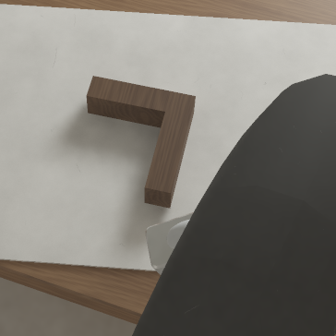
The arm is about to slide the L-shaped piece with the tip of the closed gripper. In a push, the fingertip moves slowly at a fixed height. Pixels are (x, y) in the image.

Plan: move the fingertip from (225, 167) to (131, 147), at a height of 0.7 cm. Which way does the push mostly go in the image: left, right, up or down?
left

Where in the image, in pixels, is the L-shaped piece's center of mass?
(152, 128)

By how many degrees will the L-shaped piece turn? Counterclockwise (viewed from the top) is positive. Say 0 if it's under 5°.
-23
